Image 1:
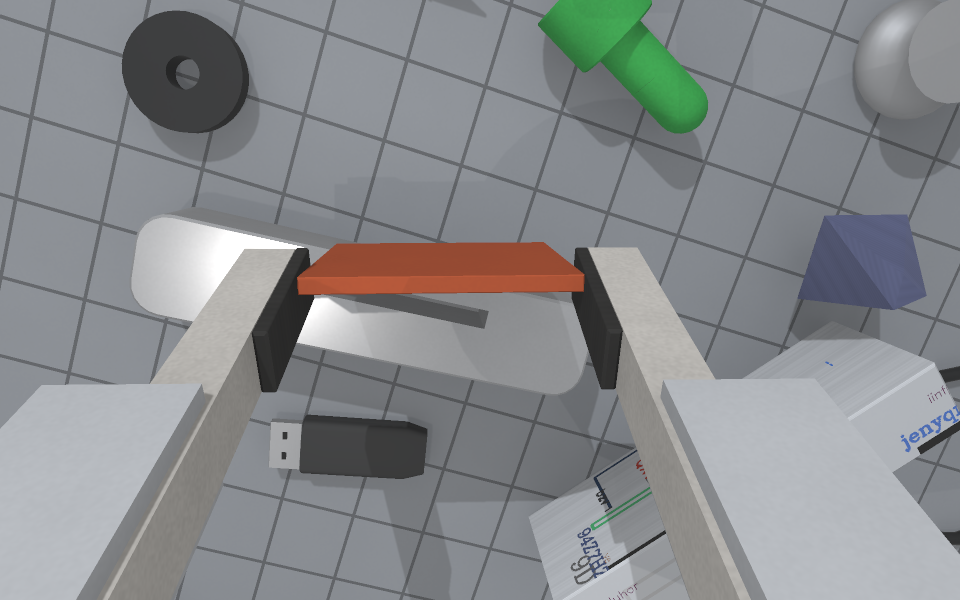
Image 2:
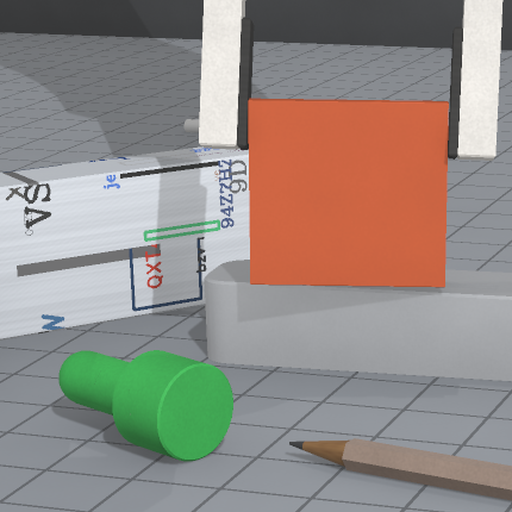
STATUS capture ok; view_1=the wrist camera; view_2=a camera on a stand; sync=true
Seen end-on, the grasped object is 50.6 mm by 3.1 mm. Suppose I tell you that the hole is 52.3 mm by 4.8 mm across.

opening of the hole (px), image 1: (386, 298)
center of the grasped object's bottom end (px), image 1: (441, 249)
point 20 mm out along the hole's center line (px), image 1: (381, 317)
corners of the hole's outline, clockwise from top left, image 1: (283, 266), (488, 311), (484, 328), (279, 285)
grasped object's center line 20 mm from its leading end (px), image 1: (441, 261)
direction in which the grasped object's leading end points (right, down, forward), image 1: [-0.06, -0.20, 0.98]
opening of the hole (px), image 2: (402, 282)
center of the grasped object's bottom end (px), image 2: (347, 284)
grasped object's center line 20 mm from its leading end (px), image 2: (348, 209)
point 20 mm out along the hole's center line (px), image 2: (401, 208)
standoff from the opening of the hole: 2.9 mm
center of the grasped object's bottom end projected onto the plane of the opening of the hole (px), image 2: (348, 295)
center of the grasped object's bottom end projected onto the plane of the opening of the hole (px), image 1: (440, 247)

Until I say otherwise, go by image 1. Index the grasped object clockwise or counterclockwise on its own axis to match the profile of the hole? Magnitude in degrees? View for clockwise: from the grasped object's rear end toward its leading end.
clockwise, 13.5 deg

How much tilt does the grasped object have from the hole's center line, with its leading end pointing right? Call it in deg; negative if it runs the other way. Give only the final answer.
1.4

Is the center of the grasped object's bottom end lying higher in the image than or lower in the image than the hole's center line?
higher

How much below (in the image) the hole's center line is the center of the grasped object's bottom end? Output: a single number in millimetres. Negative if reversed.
-12.7

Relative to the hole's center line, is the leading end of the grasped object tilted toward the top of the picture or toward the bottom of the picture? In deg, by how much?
down, 0.3 deg

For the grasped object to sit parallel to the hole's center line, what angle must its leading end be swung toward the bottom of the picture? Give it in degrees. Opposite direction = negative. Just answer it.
-0.3

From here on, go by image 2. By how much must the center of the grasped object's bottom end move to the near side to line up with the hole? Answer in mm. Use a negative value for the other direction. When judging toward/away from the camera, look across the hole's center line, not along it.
-12.4

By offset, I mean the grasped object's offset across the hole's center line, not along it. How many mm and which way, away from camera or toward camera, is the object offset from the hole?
12.4 mm toward the camera.
